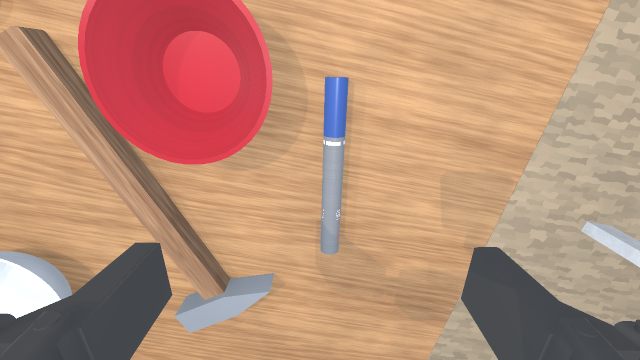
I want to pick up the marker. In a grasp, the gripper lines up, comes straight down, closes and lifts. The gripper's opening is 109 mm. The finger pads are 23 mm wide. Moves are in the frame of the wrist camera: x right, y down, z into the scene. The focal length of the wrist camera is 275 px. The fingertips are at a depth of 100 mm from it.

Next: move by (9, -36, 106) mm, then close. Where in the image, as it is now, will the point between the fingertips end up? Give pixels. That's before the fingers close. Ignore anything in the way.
(330, 176)

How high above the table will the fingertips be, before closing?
15 mm

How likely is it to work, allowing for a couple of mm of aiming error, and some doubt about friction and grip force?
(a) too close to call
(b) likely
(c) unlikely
c

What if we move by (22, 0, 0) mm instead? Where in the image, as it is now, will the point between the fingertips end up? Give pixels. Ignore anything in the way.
(376, 271)

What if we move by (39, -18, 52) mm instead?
(388, 207)

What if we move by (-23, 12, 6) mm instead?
(257, 298)

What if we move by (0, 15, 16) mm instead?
(317, 295)
